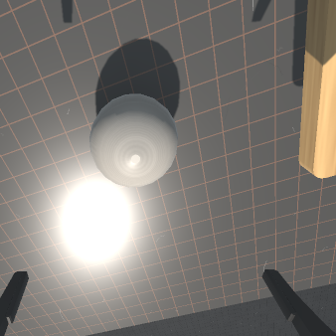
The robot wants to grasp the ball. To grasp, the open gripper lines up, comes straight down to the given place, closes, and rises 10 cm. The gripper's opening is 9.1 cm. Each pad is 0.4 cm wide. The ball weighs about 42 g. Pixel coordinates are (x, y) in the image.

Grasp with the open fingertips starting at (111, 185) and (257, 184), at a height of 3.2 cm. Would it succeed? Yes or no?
No
